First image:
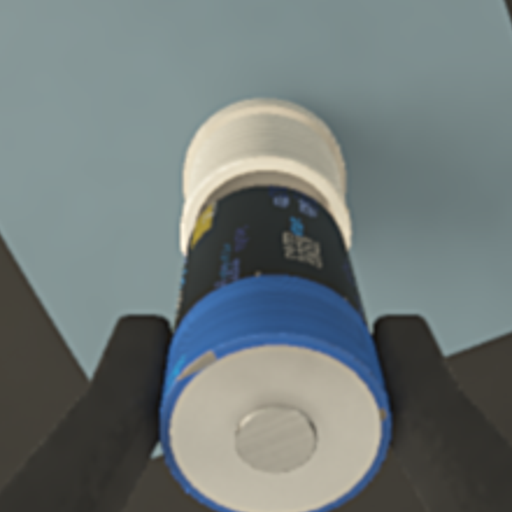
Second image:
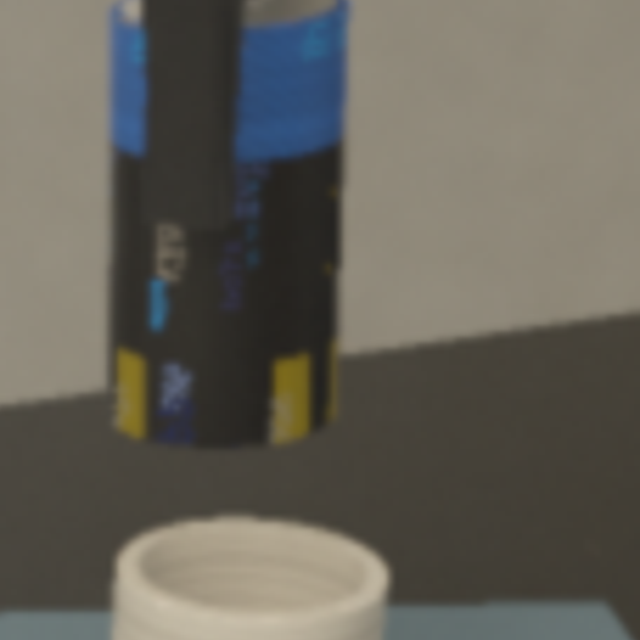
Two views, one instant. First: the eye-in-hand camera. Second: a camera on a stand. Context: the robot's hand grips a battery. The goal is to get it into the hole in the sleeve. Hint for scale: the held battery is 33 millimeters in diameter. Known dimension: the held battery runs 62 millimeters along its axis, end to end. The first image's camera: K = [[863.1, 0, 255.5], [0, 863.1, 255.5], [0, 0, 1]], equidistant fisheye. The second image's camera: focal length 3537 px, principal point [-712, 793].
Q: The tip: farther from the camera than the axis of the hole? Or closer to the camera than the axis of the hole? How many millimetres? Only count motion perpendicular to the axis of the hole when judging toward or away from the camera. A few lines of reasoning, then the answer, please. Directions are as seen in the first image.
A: The first image: tip at [266, 260], hole at [266, 237]
The second image: tip at [220, 413], hole at [251, 567]
Let g be the gap along the axis, d the offset away from the first image's camera, and s the offset to the right in the first image
s ≈ 0.0 mm
In the first image it looks 4.6 mm out along the axis: 0.43 g + 0.9 d = 4.6
In the second image it looks 22.5 mm out along the axis: 0.93 g - 0.06 d + 0.37 s = 22.5
Solving: g = 23.8 mm, d = -6.3 mm
Answer: 6.3 mm closer
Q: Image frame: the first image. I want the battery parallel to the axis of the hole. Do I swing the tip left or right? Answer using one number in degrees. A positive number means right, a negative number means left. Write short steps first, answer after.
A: Tip at [266, 260]
50 mm back along its center line: [273, 394]
If it were straight, that would be at [270, 409]
The difference has a component of 3.8 px right
At about 6.57 px/mm, that's 3.8 / 6.57 = 0.6 mm
Its tail end leans asin(0.6 / 50) = 1° that way, so its tip points left
Answer: 1
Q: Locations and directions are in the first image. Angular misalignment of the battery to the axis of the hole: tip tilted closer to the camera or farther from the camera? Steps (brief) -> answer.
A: If it were straight, the battery would be seen about 27° from end-on
It's seen about 24° from end-on
Its tail end leans 27 - 24 = 3° closer to the camera, so its tip points farther from the camera
Answer: farther
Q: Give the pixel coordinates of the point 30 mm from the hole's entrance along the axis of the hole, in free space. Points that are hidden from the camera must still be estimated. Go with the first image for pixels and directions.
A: [267, 302]
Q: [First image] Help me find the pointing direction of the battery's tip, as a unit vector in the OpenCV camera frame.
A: [-0.01, -0.40, 0.92]
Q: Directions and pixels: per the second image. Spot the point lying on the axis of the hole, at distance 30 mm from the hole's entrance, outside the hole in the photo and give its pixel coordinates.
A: [267, 379]
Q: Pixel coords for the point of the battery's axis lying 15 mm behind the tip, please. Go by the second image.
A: [222, 316]
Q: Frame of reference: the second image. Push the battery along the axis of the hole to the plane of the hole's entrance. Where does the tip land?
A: [209, 562]
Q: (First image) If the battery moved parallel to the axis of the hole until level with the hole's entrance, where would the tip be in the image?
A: [265, 212]
